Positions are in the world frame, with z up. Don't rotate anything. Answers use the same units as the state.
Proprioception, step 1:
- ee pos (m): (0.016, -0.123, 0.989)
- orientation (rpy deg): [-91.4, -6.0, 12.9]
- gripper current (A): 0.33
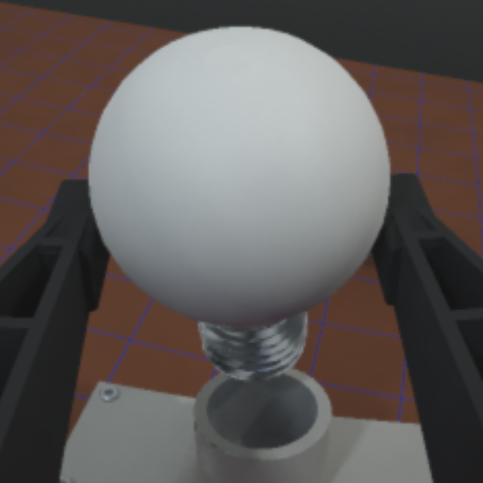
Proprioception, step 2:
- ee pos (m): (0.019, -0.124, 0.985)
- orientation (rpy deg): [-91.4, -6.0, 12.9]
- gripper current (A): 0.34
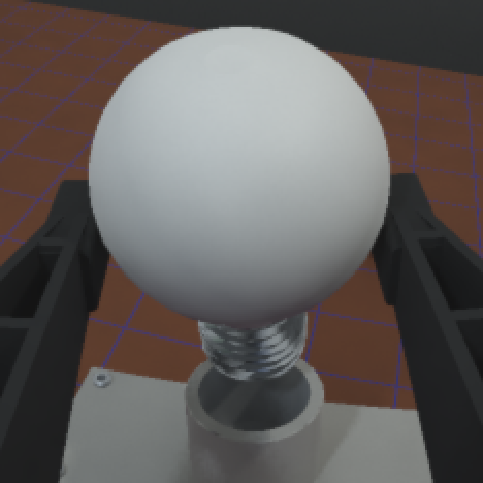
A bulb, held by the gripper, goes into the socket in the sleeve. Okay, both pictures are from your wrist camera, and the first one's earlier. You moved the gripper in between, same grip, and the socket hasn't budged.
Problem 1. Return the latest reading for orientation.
[-91.4, -6.0, 12.9]
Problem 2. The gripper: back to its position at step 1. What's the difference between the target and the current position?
(-0.003, 0.001, 0.004)
